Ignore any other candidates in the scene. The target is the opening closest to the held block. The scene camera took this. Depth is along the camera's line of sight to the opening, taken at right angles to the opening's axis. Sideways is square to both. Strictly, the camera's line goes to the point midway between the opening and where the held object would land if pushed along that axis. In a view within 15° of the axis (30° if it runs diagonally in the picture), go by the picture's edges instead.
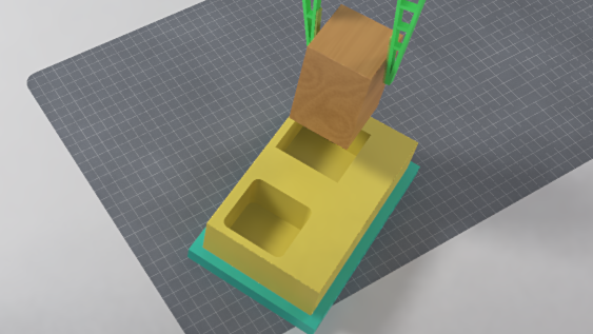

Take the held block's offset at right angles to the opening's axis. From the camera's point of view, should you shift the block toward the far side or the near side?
The near side
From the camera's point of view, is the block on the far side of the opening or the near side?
The far side
